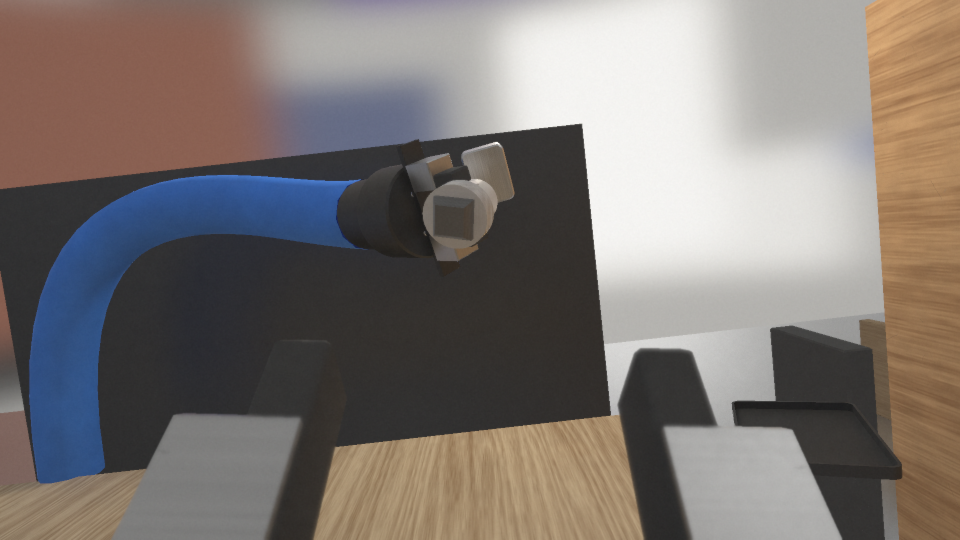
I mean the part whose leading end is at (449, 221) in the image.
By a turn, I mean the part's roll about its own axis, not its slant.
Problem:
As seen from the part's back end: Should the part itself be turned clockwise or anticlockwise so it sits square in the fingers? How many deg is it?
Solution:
19 degrees clockwise
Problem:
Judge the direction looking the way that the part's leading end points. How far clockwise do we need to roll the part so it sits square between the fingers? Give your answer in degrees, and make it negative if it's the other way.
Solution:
19
